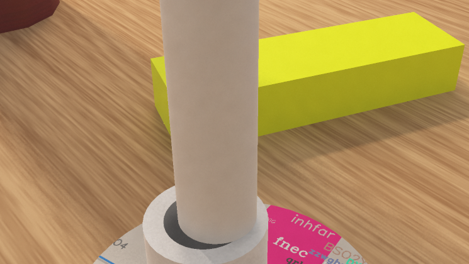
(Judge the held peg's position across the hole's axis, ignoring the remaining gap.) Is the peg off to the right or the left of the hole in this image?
The right
